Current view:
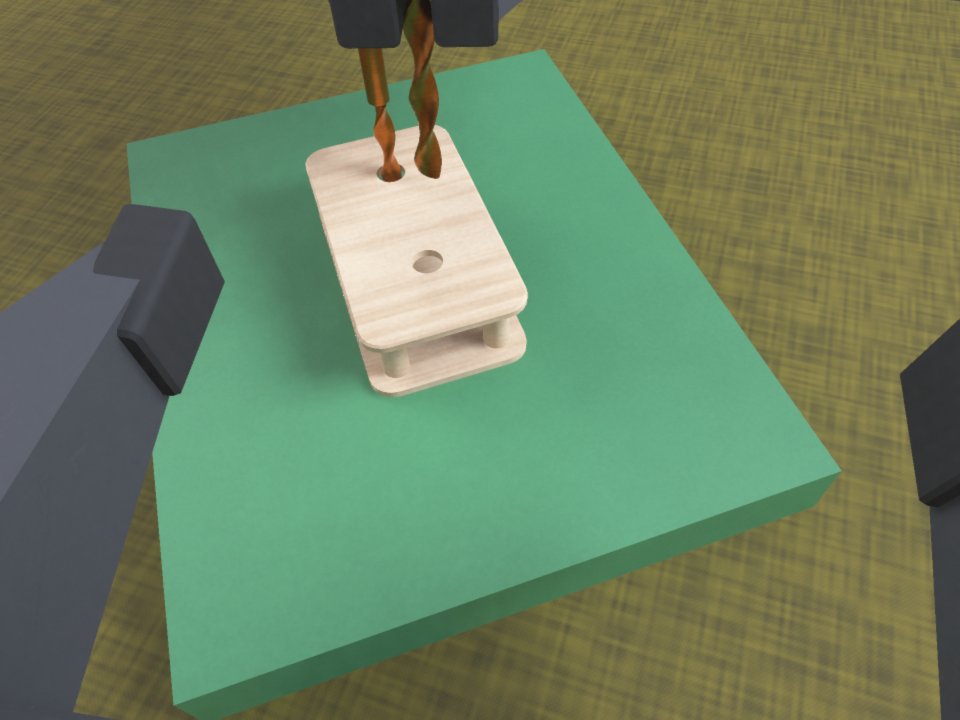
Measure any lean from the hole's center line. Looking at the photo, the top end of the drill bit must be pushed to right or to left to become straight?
left
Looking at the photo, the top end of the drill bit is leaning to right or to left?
right
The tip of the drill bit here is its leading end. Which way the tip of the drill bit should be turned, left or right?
It should be turned to the right.
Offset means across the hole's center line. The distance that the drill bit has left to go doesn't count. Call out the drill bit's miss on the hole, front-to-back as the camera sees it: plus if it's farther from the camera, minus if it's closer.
-6 mm
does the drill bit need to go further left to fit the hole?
yes
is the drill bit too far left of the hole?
no
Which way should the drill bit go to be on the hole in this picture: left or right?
left
